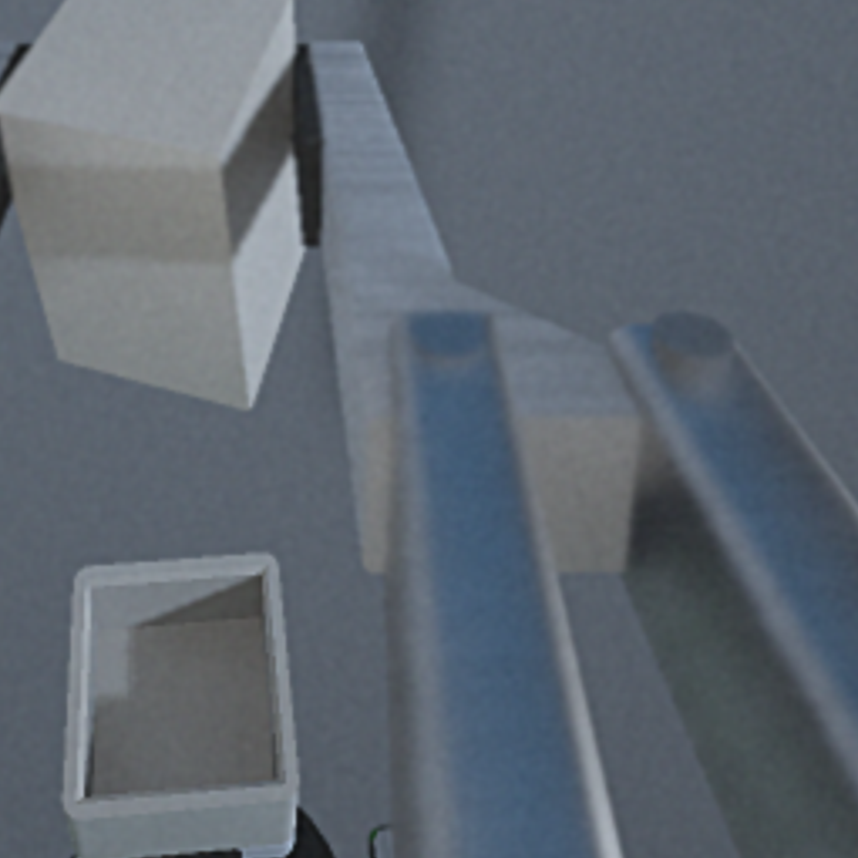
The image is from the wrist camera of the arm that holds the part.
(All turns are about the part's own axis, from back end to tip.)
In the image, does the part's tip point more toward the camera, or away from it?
away
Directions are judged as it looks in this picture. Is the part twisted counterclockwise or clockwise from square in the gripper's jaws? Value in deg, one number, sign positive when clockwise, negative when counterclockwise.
18
